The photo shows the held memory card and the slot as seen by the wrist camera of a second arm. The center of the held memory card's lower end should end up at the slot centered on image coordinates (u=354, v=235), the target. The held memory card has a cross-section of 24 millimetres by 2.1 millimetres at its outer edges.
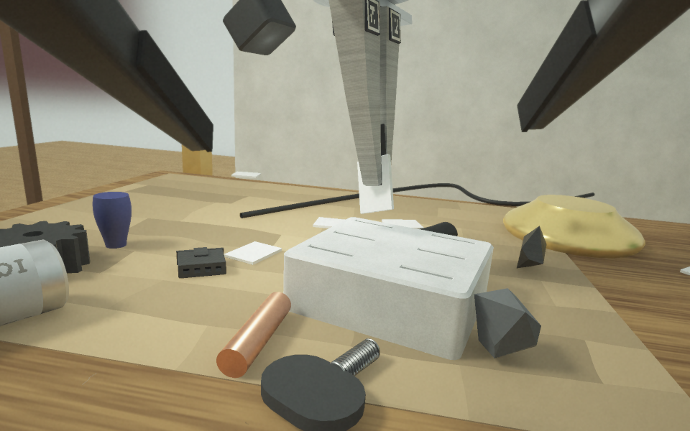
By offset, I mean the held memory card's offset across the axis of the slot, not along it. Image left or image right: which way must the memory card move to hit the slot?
Image left

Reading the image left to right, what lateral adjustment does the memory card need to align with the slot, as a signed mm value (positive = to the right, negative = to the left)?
-12 mm

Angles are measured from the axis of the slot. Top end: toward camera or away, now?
away

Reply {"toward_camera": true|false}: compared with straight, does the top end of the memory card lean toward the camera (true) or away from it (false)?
{"toward_camera": false}

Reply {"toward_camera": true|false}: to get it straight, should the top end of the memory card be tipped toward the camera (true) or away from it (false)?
{"toward_camera": true}

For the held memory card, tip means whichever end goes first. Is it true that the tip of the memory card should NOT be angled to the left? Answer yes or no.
no

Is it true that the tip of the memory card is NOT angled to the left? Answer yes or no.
yes

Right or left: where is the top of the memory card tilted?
left

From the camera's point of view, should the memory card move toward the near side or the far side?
Toward the near side.

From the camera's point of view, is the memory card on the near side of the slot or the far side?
The far side.
